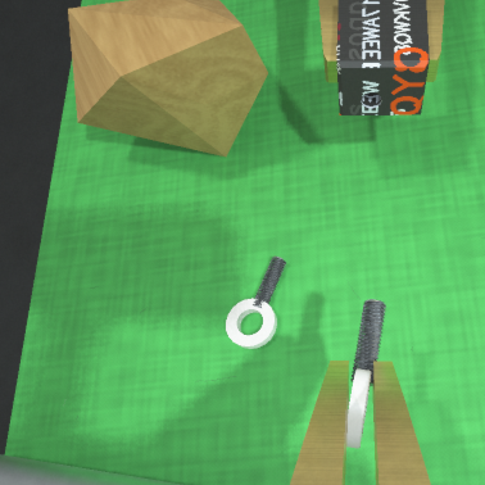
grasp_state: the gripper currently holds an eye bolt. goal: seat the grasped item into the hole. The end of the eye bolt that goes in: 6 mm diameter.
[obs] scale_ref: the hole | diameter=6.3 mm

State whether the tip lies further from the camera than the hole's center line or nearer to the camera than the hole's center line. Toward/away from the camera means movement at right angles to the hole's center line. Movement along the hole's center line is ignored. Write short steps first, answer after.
Tip at (375, 303), hole at (371, 100)
Gap along the axis ≈ 68.4 mm
Pushed straight in, it lands at (374, 92)
Its miss has a component of 8.5 px nearer to the camera
Scale that way ≈ 2.62 px/mm
Offset = 8.5 / 2.62 = 3.2 mm
Final answer: Nearer
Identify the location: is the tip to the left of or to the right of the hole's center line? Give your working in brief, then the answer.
Tip at (375, 303), hole at (371, 100)
Gap along the axis ≈ 68.4 mm
Pushed straight in, it lands at (374, 92)
Its miss has a component of 3.0 px to the right
Scale that way ≈ 3.3 px/mm
Offset = 3.0 / 3.3 = 0.9 mm
Final answer: Right
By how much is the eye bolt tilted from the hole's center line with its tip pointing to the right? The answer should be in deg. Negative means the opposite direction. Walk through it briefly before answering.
Tip at (375, 303)
30 mm back along its center line: (356, 421)
If it were straight, that would be at (375, 422)
The difference has a component of 19.2 px to the left
At about 4.29 px/mm, that's 19.2 / 4.29 = 4.5 mm
Its back end leans asin(4.5 / 30) = 9° that way, so its tip points to the right
Final answer: 9
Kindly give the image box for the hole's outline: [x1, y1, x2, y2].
[361, 92, 381, 108]
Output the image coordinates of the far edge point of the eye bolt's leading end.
(375, 307)
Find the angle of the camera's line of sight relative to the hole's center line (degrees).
45°
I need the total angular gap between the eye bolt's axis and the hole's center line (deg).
9°
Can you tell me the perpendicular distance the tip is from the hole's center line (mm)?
3.4 mm
